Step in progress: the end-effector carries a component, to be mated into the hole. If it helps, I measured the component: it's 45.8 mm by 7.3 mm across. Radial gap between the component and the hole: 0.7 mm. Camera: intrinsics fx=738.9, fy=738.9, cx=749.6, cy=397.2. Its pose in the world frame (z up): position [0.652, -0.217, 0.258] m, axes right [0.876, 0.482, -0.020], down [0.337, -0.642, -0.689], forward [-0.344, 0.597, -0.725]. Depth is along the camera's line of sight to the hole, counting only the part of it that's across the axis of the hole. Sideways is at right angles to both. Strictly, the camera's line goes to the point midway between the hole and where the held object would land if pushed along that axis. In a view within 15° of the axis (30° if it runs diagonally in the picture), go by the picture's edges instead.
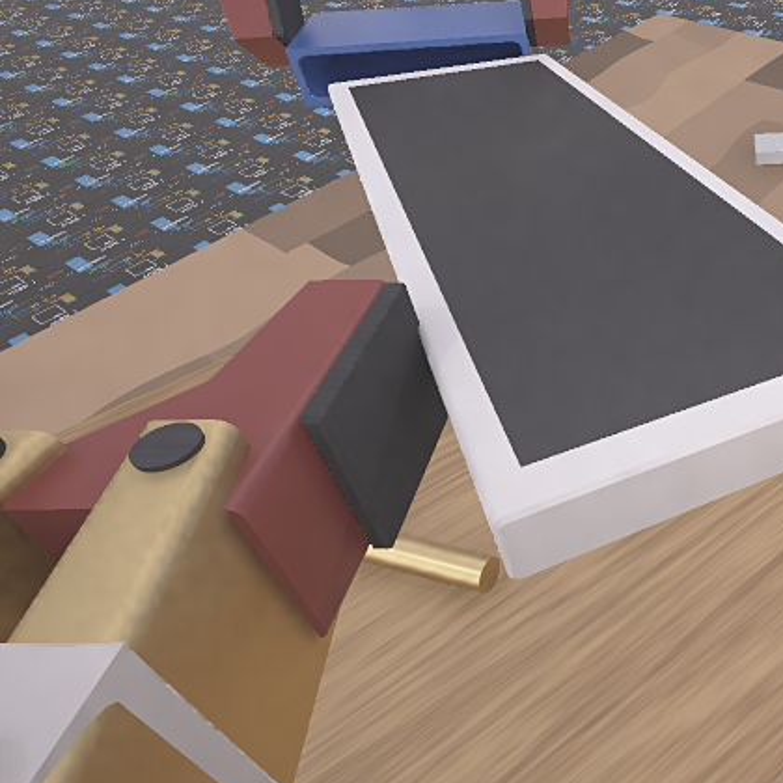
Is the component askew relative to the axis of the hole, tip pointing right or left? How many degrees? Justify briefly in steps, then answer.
Tip at (447, 85)
50 mm back along its center line: (507, 156)
If it were straight, that would be at (432, 178)
The difference has a component of 67.8 px right
At about 6.52 px/mm, that's 67.8 / 6.52 = 10.4 mm
Its back end leans asin(10.4 / 50) = 12° that way, so its tip points left
Answer: Left, 12°
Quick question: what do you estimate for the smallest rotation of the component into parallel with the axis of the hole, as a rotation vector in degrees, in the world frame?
[2, 0, -14]
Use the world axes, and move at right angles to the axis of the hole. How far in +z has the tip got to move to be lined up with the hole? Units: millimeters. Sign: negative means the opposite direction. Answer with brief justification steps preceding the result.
Move right ≈ -6.5 mm, along [0.67, 0.57, -0.48]
Move away from the camera ≈ 3.1 mm, along [-0.29, -0.40, -0.87]
z: -6.5 × -0.48 + 3.1 × -0.87 = 0.4 mm
Answer: 0.4
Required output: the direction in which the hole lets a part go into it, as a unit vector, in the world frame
[-0.69, 0.72, -0.10]
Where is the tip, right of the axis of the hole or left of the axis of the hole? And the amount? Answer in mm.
Right, 6.5 mm
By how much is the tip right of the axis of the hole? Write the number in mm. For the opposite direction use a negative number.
6.5
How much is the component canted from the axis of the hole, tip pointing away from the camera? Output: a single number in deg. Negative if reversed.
8
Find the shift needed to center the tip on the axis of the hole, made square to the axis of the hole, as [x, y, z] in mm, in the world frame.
[-5.2, -4.9, 0.4]
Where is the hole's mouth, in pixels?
(417, 69)
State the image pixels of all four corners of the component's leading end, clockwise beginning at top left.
(329, 86), (546, 55), (551, 84), (340, 118)
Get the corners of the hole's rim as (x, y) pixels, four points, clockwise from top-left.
(296, 57), (519, 41), (527, 81), (312, 98)
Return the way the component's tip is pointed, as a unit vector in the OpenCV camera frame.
[-0.49, -0.53, 0.69]
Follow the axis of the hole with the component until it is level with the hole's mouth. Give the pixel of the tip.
(450, 67)
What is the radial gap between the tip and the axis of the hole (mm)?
7.2 mm
